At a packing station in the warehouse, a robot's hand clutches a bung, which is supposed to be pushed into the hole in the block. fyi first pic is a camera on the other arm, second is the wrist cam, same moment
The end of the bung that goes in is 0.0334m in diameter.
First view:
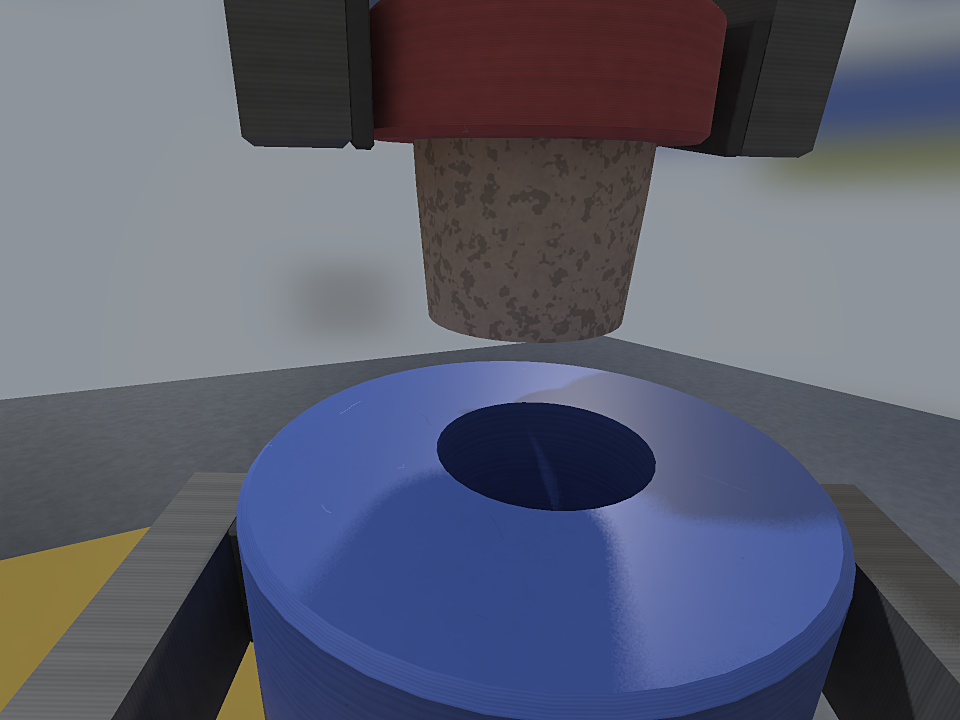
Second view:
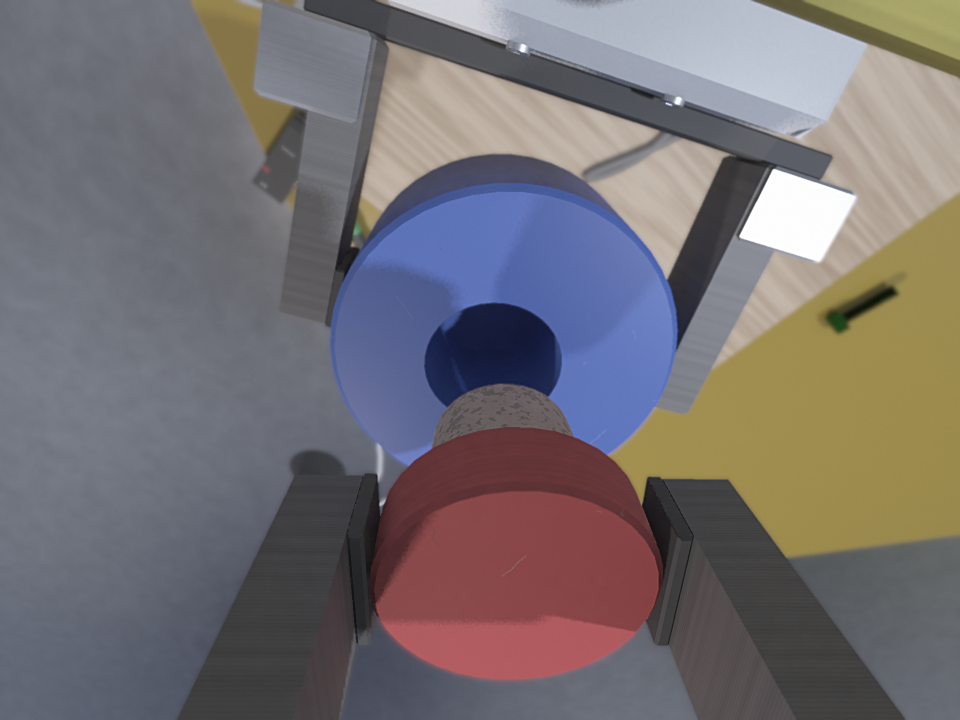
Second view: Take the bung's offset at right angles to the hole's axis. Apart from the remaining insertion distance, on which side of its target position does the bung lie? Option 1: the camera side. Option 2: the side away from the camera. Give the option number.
2

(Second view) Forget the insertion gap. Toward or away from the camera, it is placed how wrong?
Too far away from the camera

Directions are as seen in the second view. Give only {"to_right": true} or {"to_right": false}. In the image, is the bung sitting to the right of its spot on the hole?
{"to_right": true}
